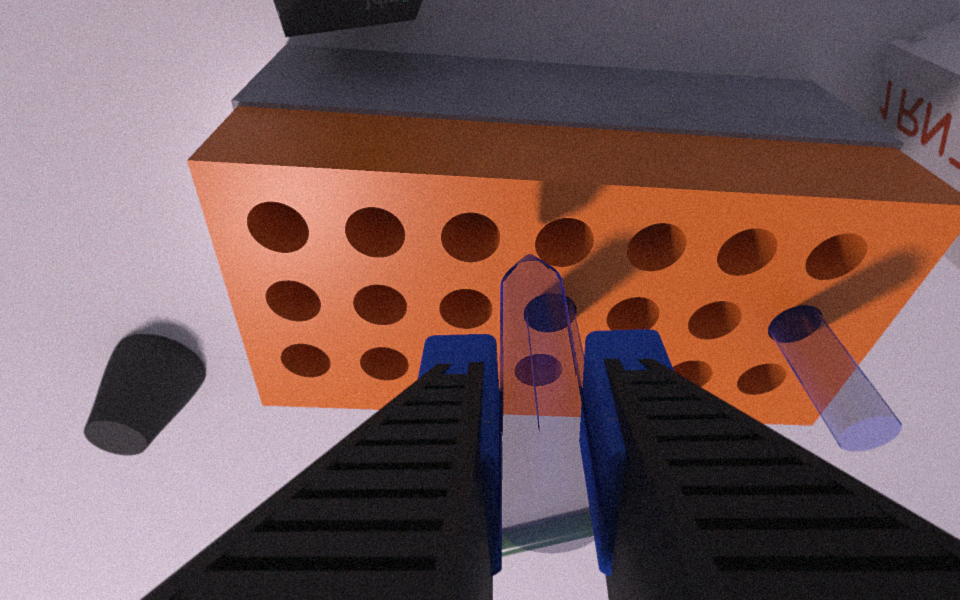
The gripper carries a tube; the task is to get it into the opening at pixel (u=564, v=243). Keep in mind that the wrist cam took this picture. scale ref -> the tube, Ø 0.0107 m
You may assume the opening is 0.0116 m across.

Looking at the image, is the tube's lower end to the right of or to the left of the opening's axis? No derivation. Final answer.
Left

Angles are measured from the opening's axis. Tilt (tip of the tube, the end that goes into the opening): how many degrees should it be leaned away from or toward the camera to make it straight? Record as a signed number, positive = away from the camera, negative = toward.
-7°

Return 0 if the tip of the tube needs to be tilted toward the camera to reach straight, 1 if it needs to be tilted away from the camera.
0

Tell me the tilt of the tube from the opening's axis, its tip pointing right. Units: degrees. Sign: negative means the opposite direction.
1

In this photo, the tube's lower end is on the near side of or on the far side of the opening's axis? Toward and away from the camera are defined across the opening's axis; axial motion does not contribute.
Near side

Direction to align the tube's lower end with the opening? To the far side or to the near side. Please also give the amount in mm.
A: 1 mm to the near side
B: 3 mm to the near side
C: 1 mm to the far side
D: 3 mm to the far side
D

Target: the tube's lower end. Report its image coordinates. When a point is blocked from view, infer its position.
x=529, y=260

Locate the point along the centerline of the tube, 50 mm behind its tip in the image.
x=549, y=492

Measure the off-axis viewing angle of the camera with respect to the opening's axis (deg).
35 degrees

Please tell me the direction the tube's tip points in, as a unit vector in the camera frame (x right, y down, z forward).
[0.04, -0.55, 0.83]

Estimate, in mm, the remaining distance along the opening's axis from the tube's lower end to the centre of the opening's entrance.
8 mm

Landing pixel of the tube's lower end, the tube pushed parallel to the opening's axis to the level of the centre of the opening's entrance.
x=526, y=236
